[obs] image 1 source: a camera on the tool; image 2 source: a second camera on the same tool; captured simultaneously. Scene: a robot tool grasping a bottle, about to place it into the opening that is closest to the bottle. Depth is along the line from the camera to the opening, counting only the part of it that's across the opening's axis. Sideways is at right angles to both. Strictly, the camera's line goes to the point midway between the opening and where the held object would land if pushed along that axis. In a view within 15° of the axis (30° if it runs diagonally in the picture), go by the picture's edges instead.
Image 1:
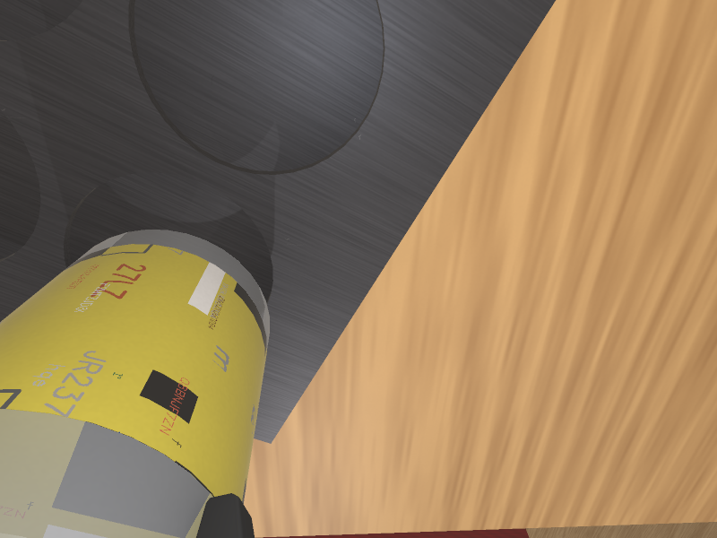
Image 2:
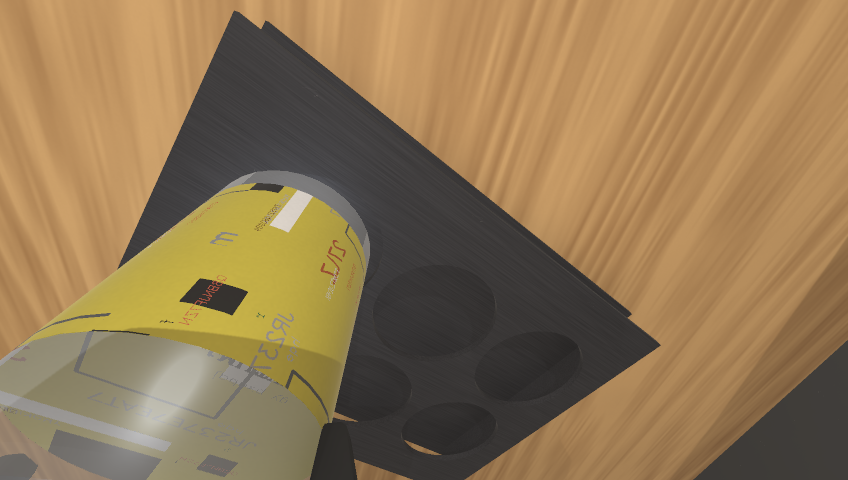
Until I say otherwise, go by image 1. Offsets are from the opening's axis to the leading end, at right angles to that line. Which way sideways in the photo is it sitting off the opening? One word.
right
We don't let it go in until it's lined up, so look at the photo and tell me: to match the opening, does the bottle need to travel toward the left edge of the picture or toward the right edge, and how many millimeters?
Toward the left edge, 6.2 mm
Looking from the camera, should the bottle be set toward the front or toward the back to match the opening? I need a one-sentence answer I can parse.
It should be set toward the front.
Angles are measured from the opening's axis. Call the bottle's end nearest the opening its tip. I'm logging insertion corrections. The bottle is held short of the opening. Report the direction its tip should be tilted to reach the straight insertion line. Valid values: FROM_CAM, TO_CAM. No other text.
TO_CAM
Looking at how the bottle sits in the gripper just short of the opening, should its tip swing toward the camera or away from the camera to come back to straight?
Its tip should swing 5° toward the camera.
